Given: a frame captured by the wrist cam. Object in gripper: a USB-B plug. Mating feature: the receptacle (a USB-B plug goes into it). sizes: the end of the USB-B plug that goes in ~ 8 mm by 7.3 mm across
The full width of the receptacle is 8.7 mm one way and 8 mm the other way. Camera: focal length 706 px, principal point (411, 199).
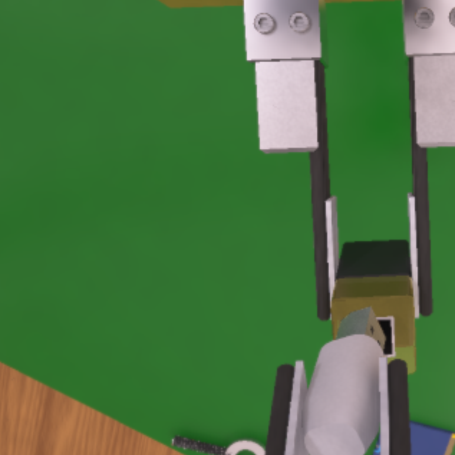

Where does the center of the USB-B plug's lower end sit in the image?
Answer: (362, 326)

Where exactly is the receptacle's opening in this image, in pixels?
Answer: (374, 337)

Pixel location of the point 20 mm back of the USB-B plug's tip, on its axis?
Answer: (348, 386)

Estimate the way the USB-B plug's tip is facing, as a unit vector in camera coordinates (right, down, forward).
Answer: [0.06, -0.38, 0.92]

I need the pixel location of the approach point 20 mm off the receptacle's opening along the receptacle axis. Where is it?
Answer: (372, 381)

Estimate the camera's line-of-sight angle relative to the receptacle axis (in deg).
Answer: 25.2

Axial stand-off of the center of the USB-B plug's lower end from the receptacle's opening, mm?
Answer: 9.8 mm

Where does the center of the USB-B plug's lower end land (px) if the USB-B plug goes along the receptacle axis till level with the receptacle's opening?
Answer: (363, 307)

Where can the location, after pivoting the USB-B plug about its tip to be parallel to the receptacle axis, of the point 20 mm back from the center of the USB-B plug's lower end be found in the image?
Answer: (358, 372)

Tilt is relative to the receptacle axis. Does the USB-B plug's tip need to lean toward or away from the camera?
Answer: It needs to lean away from the camera.

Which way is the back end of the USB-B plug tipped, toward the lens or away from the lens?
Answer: Away from the lens

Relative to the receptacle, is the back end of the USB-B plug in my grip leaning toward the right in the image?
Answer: No

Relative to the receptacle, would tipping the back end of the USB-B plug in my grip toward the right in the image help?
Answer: Yes

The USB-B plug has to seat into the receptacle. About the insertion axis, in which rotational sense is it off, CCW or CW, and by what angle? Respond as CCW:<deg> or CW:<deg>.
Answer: CCW:18.9

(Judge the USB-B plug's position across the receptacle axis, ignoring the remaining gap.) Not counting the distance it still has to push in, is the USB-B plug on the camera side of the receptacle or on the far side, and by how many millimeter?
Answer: On the camera side, 7.0 mm.

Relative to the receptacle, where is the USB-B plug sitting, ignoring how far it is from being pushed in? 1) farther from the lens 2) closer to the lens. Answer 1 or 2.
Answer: 2
